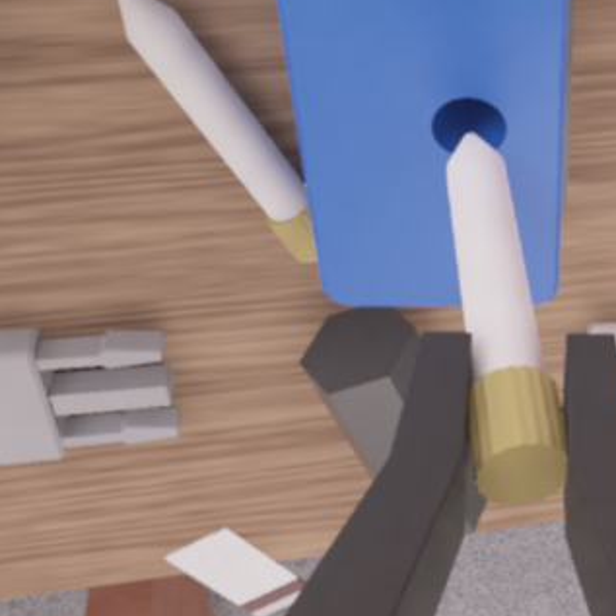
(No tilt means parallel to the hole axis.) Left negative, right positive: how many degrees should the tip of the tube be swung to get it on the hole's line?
8°
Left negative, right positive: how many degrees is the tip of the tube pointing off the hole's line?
-8°
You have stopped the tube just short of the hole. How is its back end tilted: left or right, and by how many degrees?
Right, 8°
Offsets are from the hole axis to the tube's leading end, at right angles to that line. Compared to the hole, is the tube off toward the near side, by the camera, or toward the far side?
Toward the far side, 2.1 mm.
